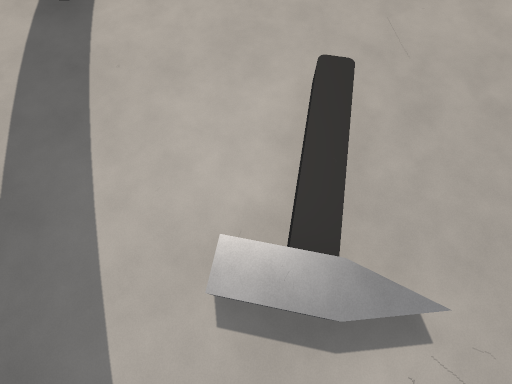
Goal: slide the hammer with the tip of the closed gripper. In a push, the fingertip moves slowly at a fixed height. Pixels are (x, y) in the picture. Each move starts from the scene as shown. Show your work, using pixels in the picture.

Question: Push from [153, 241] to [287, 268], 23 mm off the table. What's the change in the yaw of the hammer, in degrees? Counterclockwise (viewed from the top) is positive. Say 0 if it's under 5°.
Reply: Center of mass: [302, 270]
Looking along the push, its line passes 1 mm right of the center of mass.
That leaves almost no lever to turn it.
Answer: 0

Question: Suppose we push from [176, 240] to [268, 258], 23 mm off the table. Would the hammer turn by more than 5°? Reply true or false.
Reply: Center of mass: [302, 270]
Looking along the push, its line passes 2 mm left of the center of mass.
That leaves almost no lever to turn it.
Answer: false
